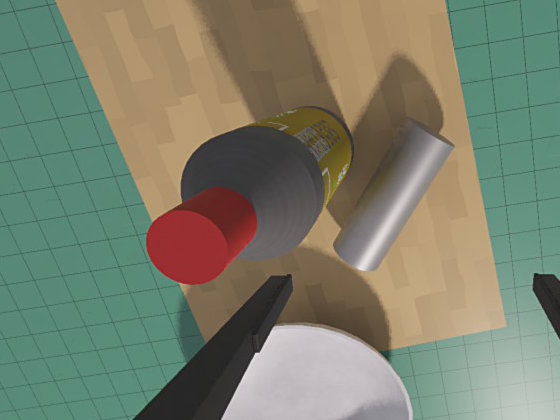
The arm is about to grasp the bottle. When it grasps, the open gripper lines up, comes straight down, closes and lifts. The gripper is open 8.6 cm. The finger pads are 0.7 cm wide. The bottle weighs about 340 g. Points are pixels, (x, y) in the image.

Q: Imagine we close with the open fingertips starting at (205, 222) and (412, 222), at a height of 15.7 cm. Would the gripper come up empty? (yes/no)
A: yes
